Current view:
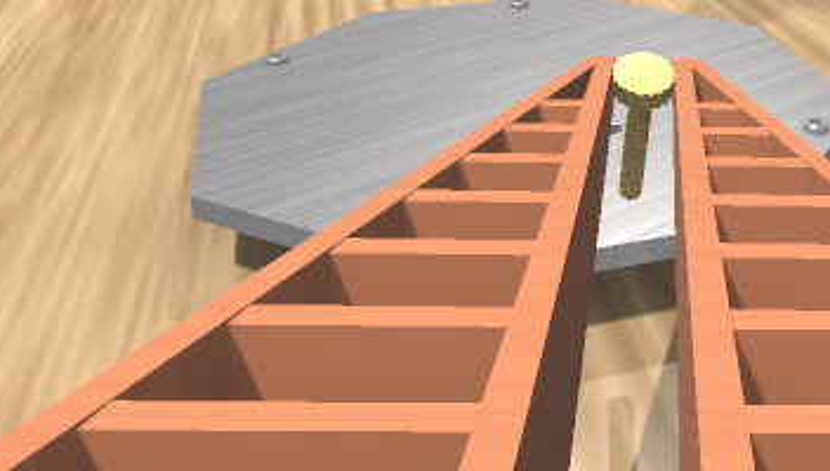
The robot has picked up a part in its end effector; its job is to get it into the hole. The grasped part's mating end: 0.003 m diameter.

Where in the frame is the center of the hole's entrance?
[608, 128]

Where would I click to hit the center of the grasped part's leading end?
[629, 191]

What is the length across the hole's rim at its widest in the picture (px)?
26 px

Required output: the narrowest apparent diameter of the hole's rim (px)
11 px

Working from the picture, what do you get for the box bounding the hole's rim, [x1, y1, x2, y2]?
[595, 123, 621, 133]

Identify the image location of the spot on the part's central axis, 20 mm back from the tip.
[643, 75]

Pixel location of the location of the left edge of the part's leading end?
[617, 191]

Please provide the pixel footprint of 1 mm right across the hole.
6.4

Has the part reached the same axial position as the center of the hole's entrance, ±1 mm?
no

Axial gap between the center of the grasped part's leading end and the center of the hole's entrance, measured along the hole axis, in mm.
7 mm

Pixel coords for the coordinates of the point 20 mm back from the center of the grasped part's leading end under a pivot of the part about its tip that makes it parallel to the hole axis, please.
[631, 41]

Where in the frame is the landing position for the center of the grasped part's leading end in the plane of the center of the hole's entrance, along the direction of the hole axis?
[629, 240]

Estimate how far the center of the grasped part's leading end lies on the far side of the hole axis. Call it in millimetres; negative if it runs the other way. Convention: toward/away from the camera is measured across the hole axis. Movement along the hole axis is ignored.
-34

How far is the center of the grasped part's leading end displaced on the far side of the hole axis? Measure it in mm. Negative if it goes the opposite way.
-34

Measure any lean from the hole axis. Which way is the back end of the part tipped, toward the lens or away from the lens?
Toward the lens

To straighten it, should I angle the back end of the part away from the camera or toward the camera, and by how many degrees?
Away from the camera, 21.2 degrees

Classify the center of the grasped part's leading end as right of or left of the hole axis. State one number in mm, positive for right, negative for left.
+3

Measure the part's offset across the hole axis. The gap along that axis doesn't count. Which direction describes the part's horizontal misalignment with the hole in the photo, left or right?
Right

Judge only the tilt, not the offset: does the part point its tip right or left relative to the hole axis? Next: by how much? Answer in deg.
left, 3.8 degrees

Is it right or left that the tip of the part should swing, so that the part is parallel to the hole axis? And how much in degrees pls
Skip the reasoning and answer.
right, 3.8 degrees
